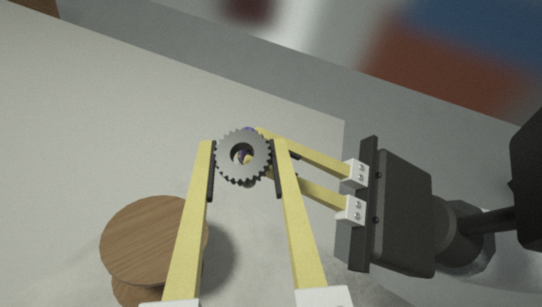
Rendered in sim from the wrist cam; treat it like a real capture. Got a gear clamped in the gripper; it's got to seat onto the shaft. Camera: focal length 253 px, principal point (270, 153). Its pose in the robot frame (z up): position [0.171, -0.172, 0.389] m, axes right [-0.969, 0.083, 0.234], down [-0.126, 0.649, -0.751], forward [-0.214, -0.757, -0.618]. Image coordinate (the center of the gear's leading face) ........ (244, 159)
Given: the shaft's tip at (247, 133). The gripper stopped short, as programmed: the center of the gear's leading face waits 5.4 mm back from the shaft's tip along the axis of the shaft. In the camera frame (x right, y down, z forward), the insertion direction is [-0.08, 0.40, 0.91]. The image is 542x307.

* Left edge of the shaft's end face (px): (241, 133)
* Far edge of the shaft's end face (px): (247, 127)
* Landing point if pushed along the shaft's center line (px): (245, 163)
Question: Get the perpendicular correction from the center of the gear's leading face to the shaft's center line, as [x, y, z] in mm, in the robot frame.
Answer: [-0.2, -16.4, 8.3]
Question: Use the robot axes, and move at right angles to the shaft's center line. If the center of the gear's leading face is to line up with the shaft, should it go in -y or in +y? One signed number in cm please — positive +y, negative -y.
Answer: -1.64
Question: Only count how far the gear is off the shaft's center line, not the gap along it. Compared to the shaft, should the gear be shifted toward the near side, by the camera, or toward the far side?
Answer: Toward the far side, 18.3 mm.
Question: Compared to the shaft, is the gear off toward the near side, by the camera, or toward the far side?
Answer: Toward the near side, 18.3 mm.
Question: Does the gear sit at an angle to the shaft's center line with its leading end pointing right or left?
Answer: Right
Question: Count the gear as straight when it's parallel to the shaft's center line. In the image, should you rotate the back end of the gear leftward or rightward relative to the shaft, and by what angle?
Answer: Rightward, 9°
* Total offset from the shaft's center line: 1.84 cm
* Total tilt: 9 deg
